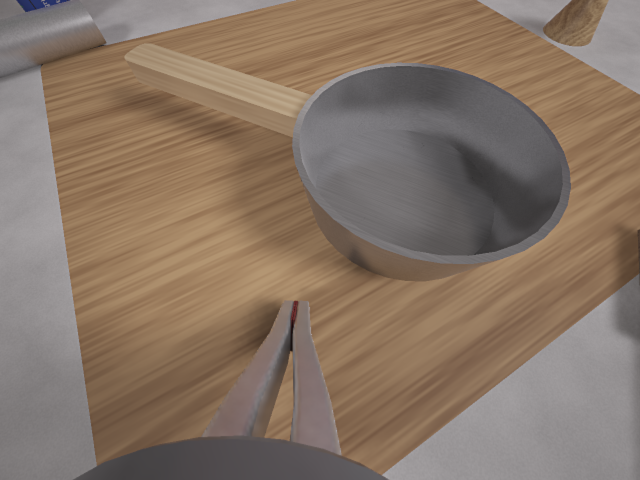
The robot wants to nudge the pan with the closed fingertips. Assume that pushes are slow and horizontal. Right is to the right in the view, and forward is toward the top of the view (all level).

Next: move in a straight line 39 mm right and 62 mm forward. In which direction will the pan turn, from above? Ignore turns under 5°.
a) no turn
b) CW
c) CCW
a

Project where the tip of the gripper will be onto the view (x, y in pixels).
[366, 208]

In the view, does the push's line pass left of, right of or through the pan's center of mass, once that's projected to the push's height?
Through it

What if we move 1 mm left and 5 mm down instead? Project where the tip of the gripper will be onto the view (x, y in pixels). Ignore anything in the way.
[293, 317]

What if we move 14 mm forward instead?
[297, 287]

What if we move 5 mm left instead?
[284, 315]
